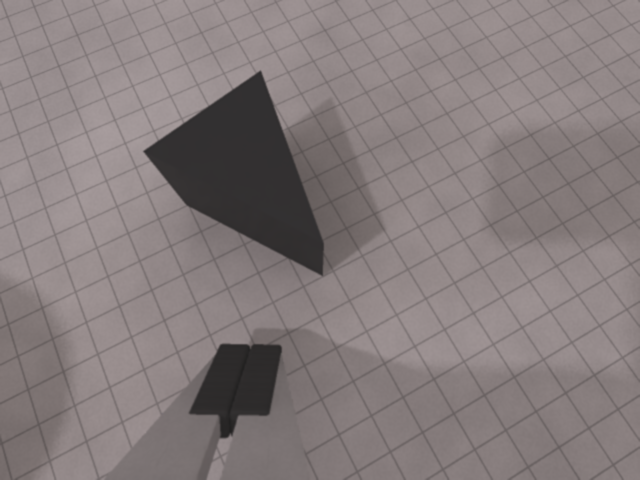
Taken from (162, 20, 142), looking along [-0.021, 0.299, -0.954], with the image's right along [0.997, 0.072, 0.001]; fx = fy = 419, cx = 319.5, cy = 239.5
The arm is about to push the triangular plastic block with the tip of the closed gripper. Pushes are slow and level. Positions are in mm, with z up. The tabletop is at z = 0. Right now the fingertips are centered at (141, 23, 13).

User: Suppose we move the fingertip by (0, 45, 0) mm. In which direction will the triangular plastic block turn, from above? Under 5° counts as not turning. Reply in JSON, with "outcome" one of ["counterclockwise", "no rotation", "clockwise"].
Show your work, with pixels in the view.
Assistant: The push goes from (251, 354) to (266, 213).
In the view, it goes mostly up.
The center of mass is at (252, 181). Projected to the push's height, it's at (255, 190).
The push's line passes right of the center of mass.
Pushing up, right of the center of mass, turns it counterclockwise.
Answer: {"outcome": "counterclockwise"}
